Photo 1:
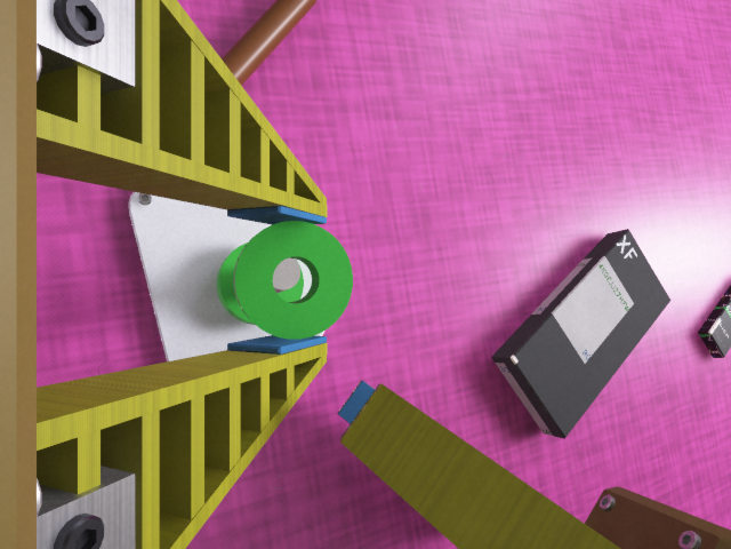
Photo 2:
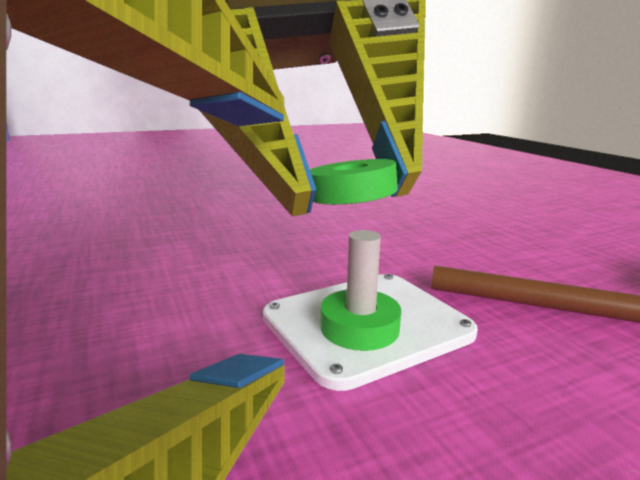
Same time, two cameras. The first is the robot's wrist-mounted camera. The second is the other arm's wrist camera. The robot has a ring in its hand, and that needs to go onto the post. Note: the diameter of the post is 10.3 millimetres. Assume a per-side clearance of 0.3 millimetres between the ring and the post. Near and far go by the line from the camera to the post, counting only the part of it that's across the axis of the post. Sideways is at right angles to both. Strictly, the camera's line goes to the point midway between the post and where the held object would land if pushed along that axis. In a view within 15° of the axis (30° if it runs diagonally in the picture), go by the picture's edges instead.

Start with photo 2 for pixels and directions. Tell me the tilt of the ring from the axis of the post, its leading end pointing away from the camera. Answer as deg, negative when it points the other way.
-3
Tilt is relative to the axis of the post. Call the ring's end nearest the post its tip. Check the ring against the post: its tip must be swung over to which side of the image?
Left
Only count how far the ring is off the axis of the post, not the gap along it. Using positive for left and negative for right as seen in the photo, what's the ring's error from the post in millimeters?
+4 mm
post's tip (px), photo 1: [282, 271]
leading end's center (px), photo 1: [290, 280]
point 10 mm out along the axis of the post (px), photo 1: [292, 266]
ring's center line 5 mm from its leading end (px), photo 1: [293, 280]
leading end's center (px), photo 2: [353, 193]
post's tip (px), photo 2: [364, 235]
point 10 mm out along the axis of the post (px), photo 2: [366, 205]
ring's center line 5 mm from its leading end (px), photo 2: [351, 178]
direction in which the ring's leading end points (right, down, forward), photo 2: [0.12, 0.95, 0.29]
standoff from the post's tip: 14 mm
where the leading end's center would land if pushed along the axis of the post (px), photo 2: [351, 234]
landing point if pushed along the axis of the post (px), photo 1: [277, 285]
